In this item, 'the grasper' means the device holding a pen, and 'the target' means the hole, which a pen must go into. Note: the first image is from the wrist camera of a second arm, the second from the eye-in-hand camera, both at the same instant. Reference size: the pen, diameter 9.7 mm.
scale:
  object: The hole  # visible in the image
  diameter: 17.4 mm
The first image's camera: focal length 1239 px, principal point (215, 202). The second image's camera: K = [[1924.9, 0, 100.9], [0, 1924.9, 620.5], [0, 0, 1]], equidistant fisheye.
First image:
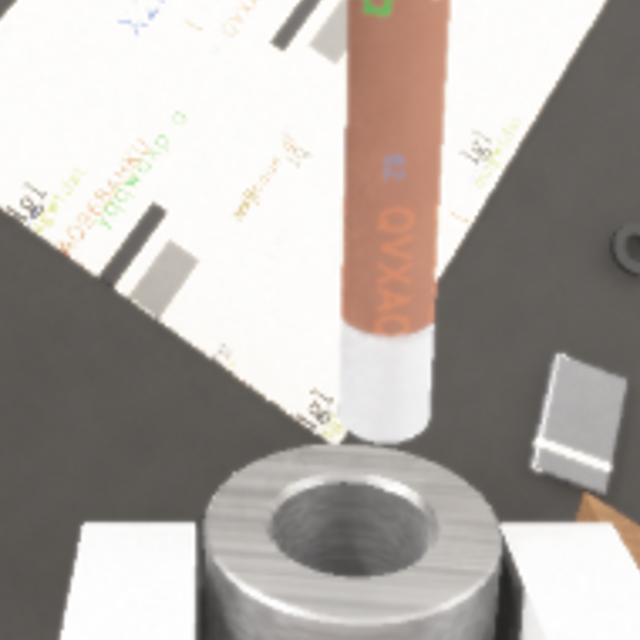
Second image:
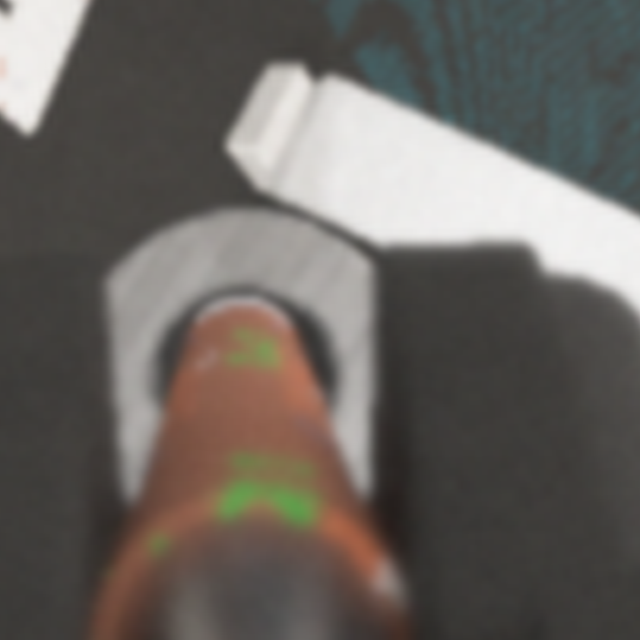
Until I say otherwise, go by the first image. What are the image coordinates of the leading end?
(382, 423)

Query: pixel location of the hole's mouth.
(351, 521)

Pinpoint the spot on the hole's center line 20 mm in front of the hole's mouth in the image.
(356, 359)

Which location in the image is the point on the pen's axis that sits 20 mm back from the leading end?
(389, 252)

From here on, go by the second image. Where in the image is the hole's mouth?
(244, 379)

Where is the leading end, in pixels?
(241, 349)

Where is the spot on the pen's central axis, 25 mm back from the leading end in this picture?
(242, 375)

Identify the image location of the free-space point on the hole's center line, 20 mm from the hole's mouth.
(245, 401)

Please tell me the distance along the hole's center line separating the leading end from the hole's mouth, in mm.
11

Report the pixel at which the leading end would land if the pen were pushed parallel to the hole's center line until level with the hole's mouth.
(241, 340)

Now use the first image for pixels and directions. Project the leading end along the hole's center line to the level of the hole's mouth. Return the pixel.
(379, 511)

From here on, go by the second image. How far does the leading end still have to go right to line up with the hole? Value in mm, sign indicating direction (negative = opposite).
0

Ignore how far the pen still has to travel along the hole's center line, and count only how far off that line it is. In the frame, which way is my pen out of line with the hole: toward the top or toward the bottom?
top

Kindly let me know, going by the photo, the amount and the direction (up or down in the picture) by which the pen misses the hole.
Up, 4 mm

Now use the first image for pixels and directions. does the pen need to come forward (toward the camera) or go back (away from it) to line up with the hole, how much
forward, 2 mm

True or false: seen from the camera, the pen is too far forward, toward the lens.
False
